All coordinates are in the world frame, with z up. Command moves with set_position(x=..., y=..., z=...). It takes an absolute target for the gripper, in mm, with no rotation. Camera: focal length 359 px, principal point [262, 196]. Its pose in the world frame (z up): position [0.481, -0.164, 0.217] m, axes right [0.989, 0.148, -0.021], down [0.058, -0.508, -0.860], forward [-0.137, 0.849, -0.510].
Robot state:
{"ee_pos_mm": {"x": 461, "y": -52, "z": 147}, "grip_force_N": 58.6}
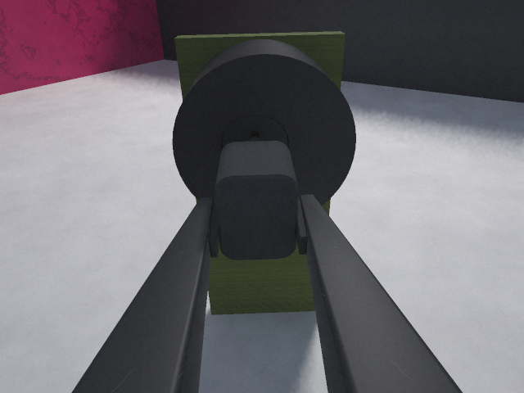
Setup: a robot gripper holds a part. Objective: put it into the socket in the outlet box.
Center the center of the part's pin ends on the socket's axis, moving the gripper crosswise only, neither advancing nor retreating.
set_position(x=461, y=-52, z=147)
